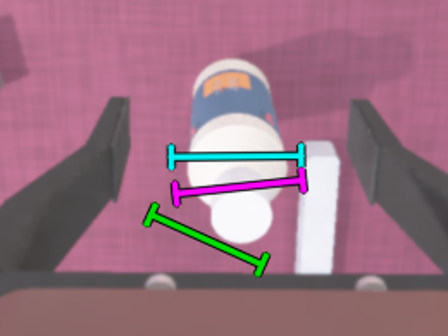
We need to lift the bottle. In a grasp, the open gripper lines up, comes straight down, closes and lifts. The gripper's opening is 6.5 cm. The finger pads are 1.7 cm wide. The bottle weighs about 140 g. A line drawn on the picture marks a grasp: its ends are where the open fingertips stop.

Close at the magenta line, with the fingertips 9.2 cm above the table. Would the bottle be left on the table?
No
